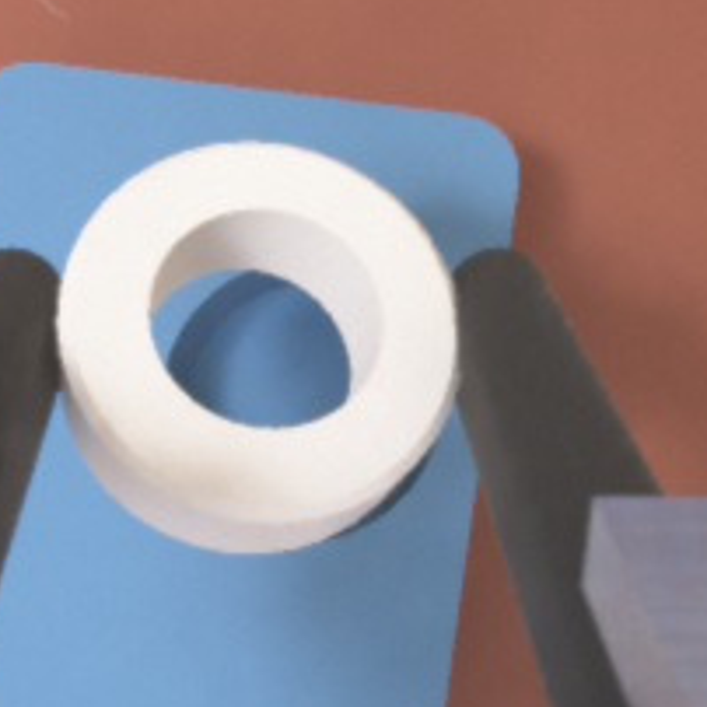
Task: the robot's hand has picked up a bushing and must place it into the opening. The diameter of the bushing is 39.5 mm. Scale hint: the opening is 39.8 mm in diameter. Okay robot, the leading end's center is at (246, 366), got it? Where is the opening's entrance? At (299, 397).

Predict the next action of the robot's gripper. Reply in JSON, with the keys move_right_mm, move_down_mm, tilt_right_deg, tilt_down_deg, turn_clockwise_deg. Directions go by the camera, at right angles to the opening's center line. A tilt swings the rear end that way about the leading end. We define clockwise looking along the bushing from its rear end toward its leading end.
{"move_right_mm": 1.0, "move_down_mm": -1.0, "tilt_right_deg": -16, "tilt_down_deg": 13, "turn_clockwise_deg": 0}

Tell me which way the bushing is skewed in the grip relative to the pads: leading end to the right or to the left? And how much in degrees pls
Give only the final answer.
Left, 8 deg

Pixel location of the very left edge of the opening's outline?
(161, 399)

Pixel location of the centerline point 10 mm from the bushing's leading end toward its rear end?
(259, 332)

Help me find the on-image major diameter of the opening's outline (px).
283 px

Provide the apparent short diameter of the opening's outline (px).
278 px

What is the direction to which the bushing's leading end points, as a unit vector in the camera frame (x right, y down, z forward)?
[-0.14, 0.43, 0.89]

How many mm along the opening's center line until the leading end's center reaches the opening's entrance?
Unclear from nearly end-on: about 31 to 49 mm. A side view would settle it.

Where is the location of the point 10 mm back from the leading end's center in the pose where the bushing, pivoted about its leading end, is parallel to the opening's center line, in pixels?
(230, 354)

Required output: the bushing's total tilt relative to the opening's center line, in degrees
21 deg
